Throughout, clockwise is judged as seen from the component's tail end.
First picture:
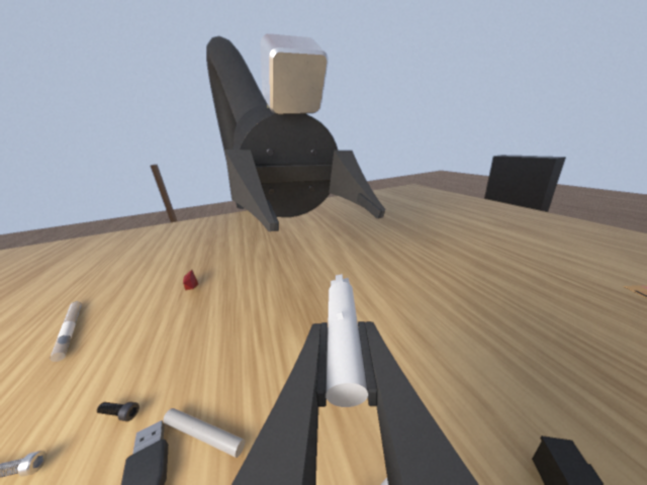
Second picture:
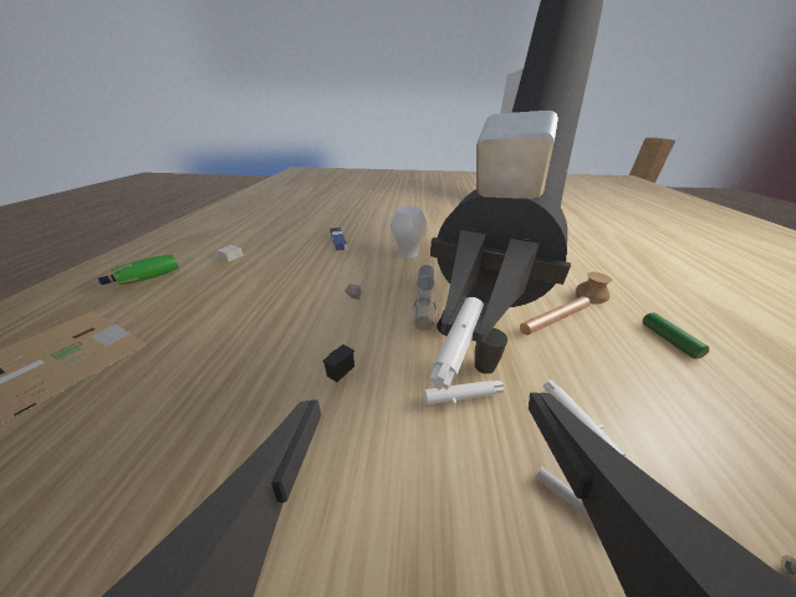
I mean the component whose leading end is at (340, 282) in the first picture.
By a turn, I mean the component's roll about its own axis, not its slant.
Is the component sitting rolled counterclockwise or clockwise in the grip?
counterclockwise

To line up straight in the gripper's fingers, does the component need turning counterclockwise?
no
